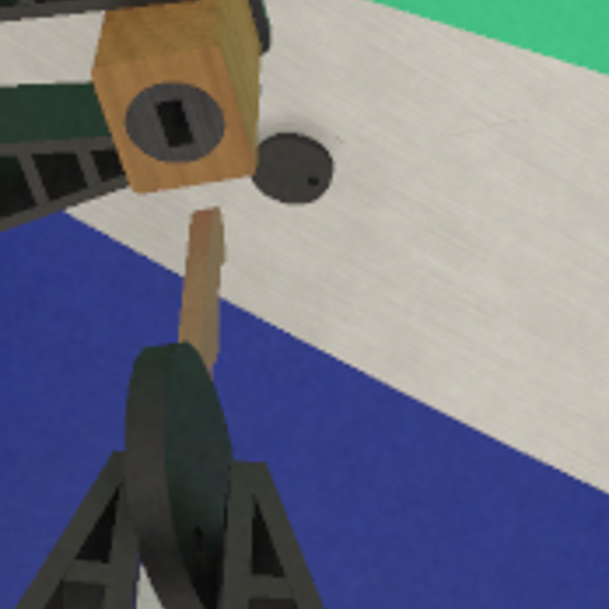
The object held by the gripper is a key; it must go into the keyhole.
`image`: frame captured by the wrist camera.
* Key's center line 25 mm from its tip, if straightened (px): [196, 371]
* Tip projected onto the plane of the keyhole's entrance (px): [215, 154]
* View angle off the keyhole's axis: 36°
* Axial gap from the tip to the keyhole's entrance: 11.5 mm
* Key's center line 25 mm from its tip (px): [196, 371]
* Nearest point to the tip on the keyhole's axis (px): [167, 182]
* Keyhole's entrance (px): [174, 123]
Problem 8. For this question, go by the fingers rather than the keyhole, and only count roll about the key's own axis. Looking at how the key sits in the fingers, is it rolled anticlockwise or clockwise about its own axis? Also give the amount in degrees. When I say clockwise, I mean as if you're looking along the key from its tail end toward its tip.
19° anticlockwise
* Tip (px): [210, 214]
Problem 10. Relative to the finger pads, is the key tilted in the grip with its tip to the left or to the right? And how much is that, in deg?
0°
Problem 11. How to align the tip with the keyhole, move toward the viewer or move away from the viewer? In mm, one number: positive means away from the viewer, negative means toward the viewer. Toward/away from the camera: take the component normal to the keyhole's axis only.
-4.0
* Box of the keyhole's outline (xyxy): [154, 98, 195, 147]
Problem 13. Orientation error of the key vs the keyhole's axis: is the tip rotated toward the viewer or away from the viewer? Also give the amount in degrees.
0°
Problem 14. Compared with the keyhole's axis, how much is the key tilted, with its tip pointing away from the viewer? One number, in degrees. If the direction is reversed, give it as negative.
0
